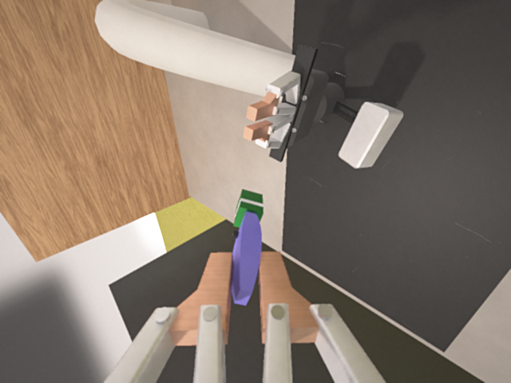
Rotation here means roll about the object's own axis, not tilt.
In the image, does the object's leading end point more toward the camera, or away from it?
away
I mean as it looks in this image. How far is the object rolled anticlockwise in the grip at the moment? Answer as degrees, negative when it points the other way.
-17.8
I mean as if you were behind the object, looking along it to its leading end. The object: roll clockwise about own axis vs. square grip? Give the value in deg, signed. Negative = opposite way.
+17.8
